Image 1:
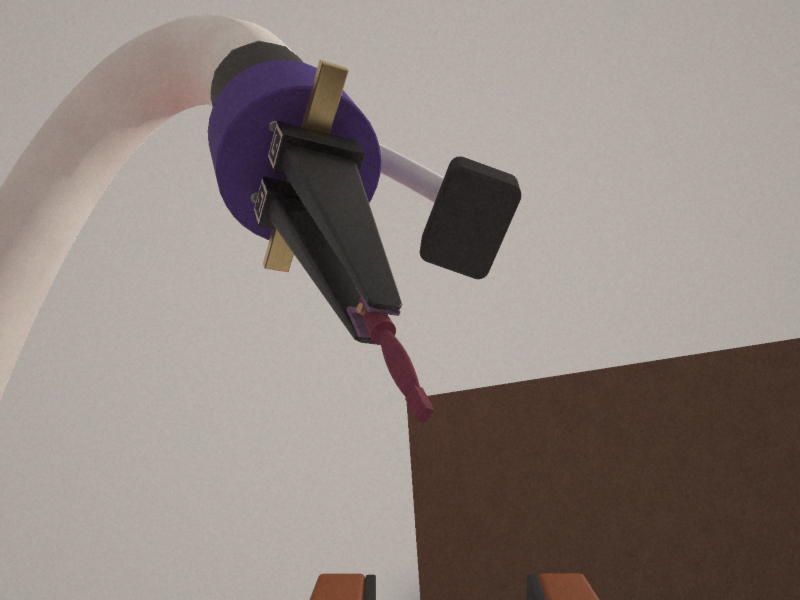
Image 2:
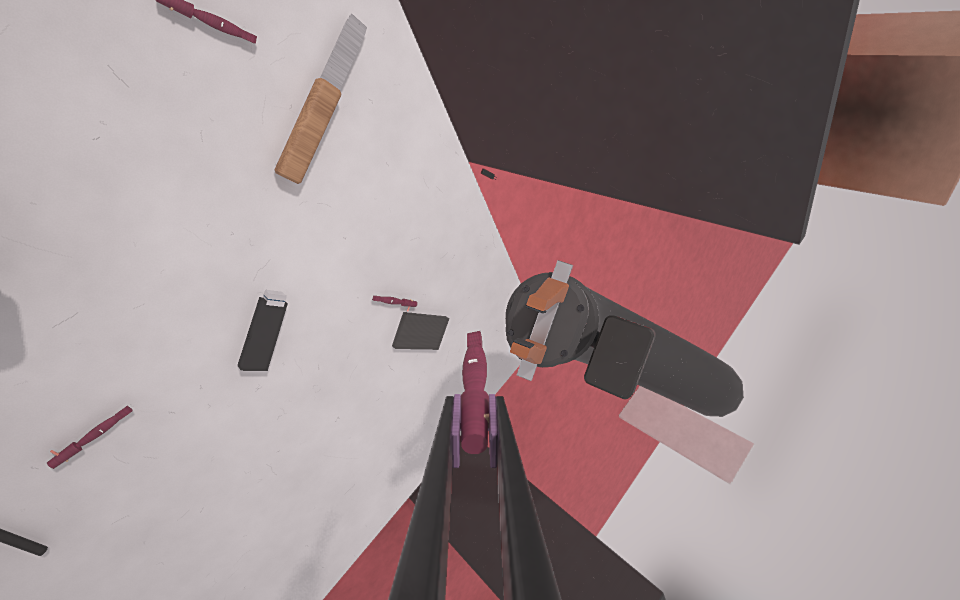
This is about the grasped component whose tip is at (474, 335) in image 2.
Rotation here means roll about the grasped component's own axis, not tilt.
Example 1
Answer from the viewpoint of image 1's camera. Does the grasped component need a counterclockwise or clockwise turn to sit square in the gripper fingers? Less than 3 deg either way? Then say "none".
Counterclockwise
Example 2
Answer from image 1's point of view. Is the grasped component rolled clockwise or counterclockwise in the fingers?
Clockwise
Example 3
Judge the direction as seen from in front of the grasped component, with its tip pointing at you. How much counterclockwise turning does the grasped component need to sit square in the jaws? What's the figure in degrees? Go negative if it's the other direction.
13
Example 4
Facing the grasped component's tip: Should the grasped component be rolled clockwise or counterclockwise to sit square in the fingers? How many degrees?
13 deg counterclockwise
